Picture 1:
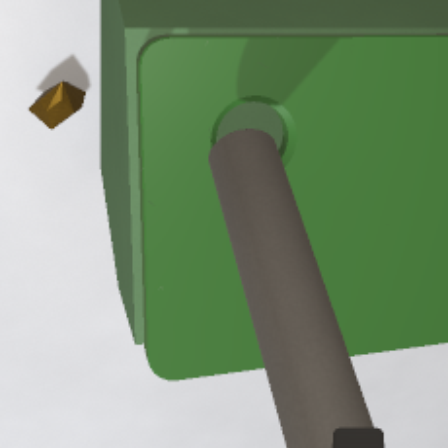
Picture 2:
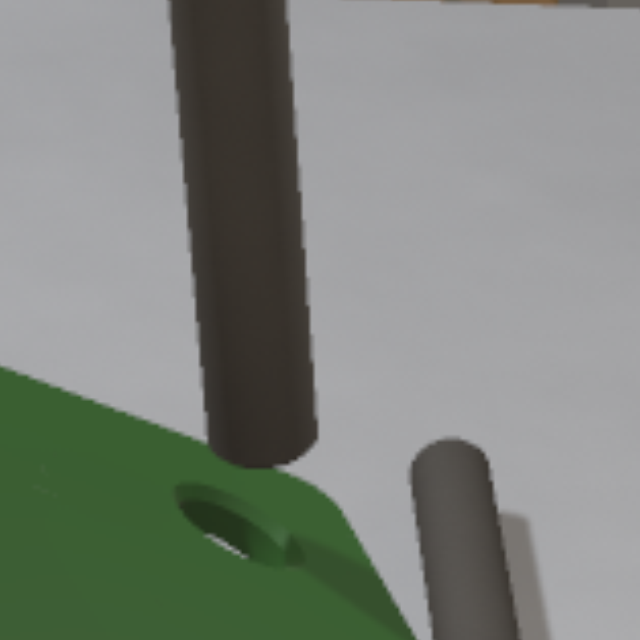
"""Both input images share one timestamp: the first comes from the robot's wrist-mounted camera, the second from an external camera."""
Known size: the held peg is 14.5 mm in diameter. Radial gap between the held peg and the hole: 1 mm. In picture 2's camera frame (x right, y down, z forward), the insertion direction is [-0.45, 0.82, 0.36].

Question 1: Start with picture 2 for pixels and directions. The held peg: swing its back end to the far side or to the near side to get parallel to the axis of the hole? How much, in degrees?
far side, 20°
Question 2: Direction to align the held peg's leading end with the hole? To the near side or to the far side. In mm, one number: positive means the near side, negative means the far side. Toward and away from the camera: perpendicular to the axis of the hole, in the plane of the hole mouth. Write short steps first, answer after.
Picture 2: tip at [263, 443], hole at [239, 525]
Picture 1: tip at [241, 150], hole at [254, 139]
Let g be the gap along the axis, d the offset away from picture 2's camera, and s the offset to the right in picture 2
s ≈ -2.8 mm
In picture 2 it looks 10.9 mm out along the axis: 0.94 g + 0.33 d = 10.9
In picture 1 it looks -0.8 mm out along the axis: 0.3 g - 0.94 d - 0.16 s = -0.8
Solving: g = 10.0 mm, d = 4.5 mm
Answer: 4.5
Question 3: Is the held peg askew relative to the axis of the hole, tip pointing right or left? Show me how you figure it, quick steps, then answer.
Tip at [263, 443]
50 mm back along its center line: [236, 107]
If it were straight, that would be at [452, 121]
The difference has a component of 191.4 px left
At about 7.95 px/mm, that's 191.4 / 7.95 = 24.1 mm
Its back end leans asin(24.1 / 50) = 29° that way, so its tip points right
Answer: right
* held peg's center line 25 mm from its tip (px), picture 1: [270, 242]
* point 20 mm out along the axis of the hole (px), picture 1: [278, 156]
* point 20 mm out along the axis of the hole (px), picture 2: [313, 400]
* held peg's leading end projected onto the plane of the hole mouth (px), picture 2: [226, 505]
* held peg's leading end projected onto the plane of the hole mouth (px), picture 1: [231, 141]
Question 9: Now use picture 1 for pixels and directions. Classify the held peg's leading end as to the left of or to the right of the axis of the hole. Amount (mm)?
left, 5.3 mm
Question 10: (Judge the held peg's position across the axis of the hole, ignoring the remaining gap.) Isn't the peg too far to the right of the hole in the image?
No
